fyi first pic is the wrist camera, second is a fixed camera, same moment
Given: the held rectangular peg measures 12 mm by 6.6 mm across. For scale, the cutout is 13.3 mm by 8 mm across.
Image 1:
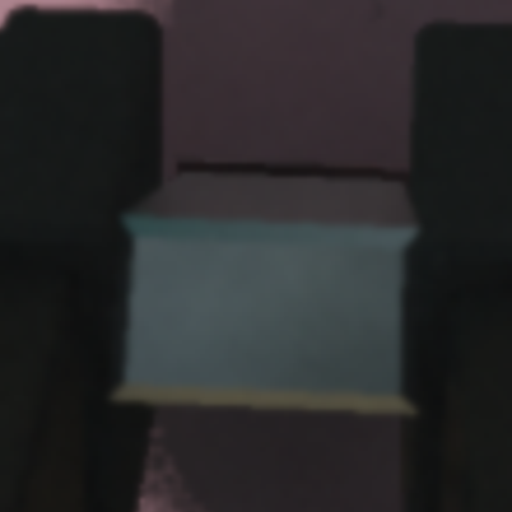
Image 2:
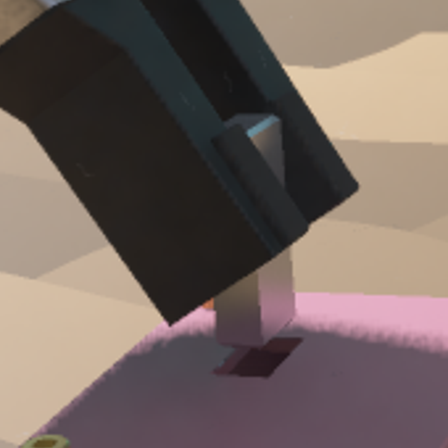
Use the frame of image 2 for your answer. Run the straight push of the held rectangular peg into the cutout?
Yes. It's lined up and straight, so push it straight in.

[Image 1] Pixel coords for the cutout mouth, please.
[290, 241]

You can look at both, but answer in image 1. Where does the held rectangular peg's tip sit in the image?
[290, 240]

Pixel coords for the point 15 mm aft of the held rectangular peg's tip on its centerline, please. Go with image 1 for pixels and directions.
[279, 273]

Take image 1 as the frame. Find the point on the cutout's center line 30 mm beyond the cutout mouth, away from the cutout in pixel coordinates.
[290, 317]

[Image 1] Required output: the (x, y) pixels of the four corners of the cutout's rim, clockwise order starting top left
[176, 160], [409, 169], [406, 323], [167, 314]

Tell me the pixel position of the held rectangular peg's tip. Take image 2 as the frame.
[257, 334]

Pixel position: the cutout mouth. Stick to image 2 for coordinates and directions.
[257, 355]

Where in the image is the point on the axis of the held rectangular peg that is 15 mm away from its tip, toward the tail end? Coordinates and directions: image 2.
[248, 225]

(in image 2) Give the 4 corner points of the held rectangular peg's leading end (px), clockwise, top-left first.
[224, 346], [254, 320], [290, 321], [261, 348]

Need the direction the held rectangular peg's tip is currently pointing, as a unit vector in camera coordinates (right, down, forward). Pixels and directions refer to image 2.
[0.08, 0.99, 0.11]

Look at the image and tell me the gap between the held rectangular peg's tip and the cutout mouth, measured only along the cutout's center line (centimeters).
0.3

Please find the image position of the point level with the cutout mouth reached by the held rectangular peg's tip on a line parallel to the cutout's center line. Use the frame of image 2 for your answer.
[259, 356]

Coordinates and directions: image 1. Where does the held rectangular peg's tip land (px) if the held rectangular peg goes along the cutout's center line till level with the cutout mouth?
[290, 235]

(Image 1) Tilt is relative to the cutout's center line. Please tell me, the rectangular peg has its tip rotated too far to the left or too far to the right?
Too far to the right.
